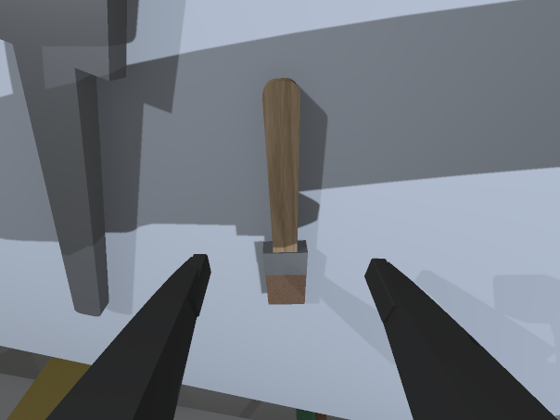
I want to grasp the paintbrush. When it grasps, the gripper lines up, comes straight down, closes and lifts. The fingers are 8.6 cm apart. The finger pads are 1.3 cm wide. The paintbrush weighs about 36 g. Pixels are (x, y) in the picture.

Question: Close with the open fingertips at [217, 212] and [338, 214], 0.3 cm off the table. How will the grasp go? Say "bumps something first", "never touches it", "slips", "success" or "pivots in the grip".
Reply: success
